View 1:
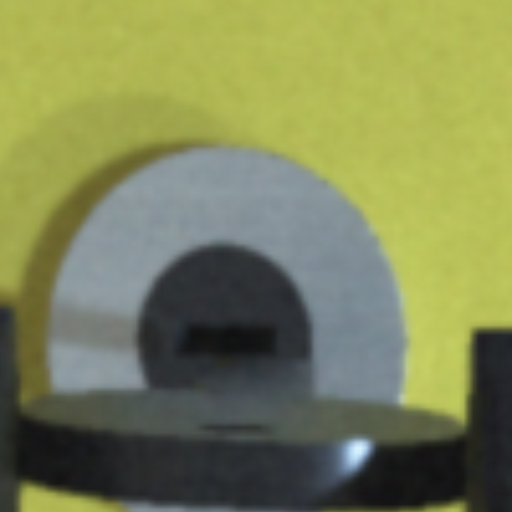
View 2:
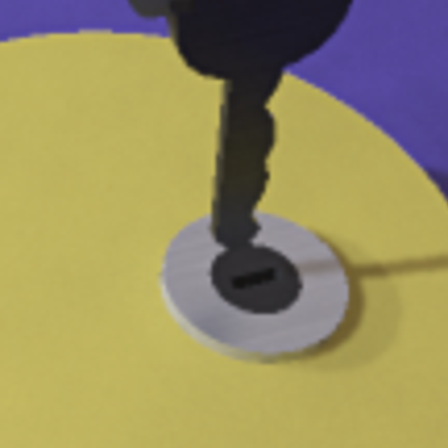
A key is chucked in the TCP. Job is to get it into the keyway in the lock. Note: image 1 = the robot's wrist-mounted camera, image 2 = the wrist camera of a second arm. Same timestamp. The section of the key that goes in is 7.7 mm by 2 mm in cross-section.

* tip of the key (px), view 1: (262, 371)
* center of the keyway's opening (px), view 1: (224, 340)
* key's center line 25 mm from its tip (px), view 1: (252, 406)
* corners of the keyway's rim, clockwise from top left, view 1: (173, 323), (275, 324), (276, 357), (173, 356)
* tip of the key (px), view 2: (236, 243)
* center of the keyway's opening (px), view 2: (256, 278)
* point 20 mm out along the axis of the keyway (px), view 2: (284, 180)
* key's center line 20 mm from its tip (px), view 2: (247, 145)
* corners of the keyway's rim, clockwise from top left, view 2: (228, 278), (276, 267), (283, 278), (235, 290)
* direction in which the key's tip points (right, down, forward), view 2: [-0.05, 0.67, 0.74]
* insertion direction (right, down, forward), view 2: [-0.16, 0.70, 0.69]
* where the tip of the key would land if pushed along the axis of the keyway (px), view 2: (227, 277)
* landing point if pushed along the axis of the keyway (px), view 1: (276, 362)

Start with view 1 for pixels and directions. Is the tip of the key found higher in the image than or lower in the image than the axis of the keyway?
lower

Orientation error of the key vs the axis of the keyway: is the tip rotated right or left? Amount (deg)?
7° left

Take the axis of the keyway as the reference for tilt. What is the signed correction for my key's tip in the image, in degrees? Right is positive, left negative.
7°

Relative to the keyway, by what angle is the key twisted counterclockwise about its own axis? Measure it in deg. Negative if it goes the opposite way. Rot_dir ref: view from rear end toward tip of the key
-2

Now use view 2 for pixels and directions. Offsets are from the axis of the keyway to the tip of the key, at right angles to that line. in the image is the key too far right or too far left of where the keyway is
too far left

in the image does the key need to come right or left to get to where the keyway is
right
